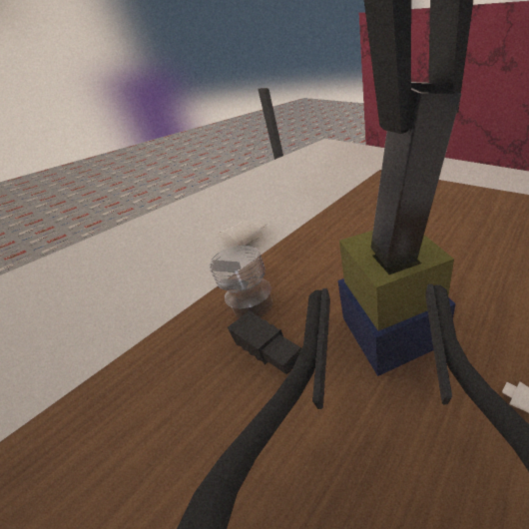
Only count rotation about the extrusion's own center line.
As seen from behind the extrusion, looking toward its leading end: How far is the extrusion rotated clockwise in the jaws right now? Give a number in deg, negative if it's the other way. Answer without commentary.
+13
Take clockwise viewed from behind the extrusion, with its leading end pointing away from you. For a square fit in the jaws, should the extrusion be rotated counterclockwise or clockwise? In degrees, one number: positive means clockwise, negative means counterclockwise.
-13
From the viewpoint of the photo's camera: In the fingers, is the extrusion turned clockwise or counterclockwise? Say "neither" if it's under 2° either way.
Clockwise
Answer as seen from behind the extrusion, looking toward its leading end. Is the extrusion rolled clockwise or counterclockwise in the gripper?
Clockwise
